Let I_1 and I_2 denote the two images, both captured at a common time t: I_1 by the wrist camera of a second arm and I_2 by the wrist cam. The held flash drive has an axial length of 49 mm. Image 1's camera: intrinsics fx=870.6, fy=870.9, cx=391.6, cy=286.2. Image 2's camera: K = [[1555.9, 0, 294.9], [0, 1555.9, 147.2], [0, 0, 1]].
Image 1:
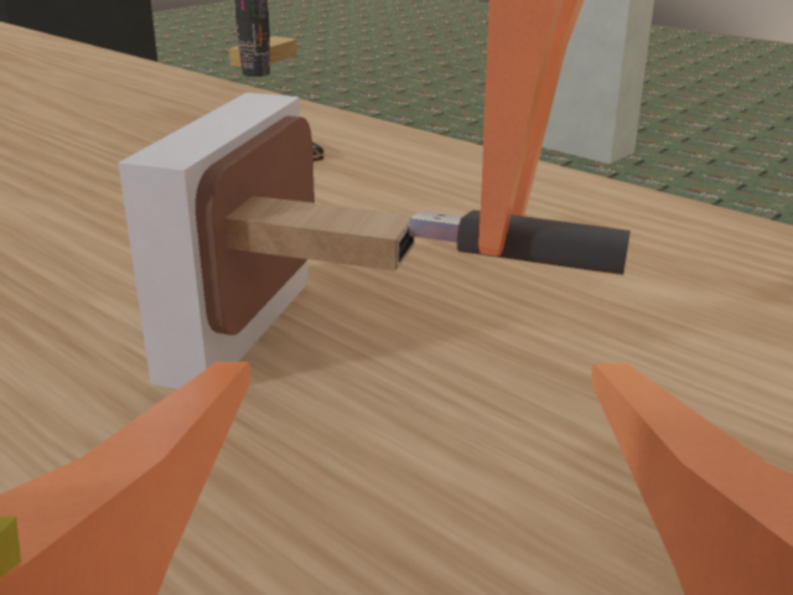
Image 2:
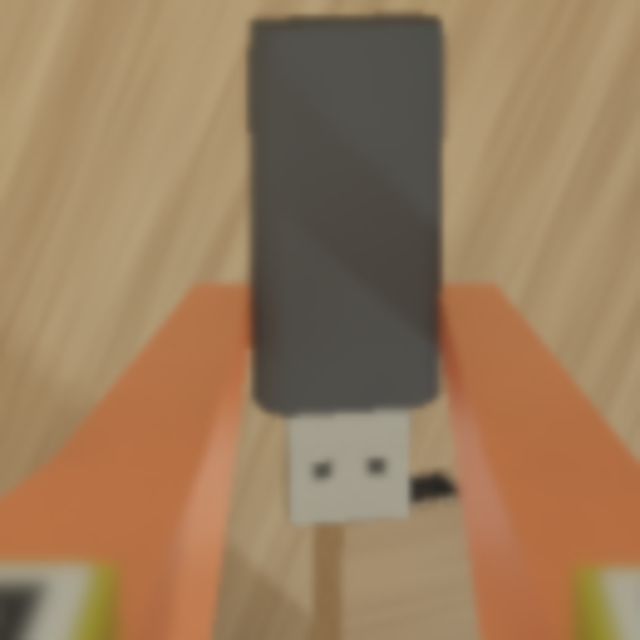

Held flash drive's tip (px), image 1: (415, 223)
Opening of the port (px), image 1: (406, 242)
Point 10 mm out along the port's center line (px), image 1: (448, 247)
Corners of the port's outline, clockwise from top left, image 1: (414, 222), (413, 242), (398, 264), (398, 242)
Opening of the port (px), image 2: (396, 493)
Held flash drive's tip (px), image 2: (345, 512)
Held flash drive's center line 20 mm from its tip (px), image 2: (345, 320)
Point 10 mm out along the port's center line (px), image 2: (398, 402)
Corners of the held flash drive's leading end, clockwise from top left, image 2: (282, 506), (399, 497), (409, 517), (289, 527)
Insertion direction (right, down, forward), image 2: [0.00, 0.97, 0.24]
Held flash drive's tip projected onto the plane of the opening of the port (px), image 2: (345, 514)
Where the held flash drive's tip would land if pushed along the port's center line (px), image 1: (414, 223)

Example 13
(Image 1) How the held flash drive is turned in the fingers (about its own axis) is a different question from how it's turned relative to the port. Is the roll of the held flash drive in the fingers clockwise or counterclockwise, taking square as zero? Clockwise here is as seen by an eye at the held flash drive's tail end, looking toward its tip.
Counterclockwise

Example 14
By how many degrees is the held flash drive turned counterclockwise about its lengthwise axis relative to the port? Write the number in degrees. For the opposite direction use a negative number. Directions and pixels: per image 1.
-13

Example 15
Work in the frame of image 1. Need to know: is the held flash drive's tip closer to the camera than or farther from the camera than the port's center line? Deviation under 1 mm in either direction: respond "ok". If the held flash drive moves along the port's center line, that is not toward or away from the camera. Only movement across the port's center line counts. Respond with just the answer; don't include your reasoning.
Farther
